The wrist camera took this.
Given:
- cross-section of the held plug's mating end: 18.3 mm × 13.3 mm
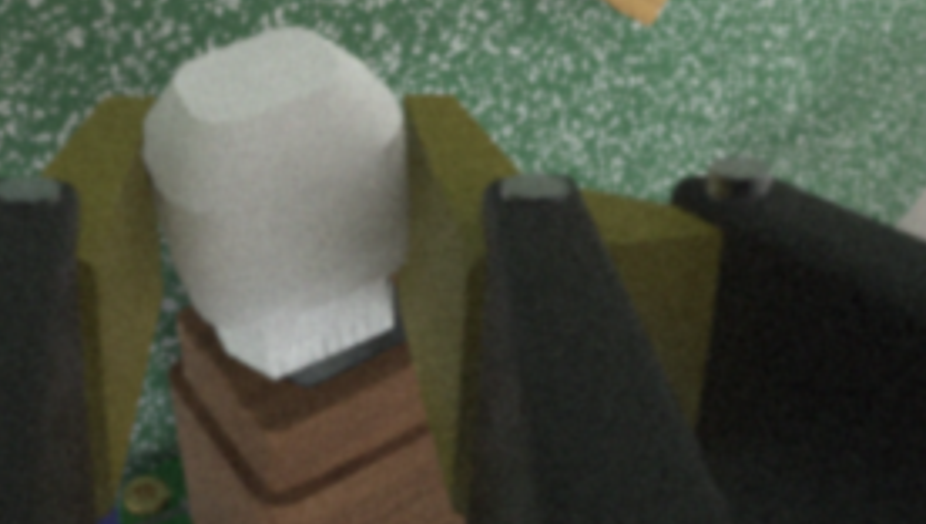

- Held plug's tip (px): (306, 311)
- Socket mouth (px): (326, 323)
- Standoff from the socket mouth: 0.73 cm
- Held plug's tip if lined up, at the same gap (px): (324, 278)
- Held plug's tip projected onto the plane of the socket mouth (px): (308, 356)

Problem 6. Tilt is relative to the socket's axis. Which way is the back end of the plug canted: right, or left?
It's canted left.

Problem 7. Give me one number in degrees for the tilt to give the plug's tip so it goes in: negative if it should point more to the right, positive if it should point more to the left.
+6°

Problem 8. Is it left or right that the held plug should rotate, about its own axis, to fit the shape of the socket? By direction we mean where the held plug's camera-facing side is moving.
Right

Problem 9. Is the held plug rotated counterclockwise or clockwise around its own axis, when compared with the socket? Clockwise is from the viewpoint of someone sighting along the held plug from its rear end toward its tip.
Clockwise

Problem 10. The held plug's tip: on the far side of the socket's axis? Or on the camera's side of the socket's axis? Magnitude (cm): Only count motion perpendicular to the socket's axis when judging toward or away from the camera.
0.49 cm to the camera's side

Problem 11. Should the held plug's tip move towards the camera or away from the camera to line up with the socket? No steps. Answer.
Away

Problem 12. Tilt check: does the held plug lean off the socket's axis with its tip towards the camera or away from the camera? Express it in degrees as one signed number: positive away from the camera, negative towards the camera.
4

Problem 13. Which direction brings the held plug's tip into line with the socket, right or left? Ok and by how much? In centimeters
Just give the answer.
0.20 cm right

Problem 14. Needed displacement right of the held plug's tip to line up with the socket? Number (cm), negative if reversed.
0.20
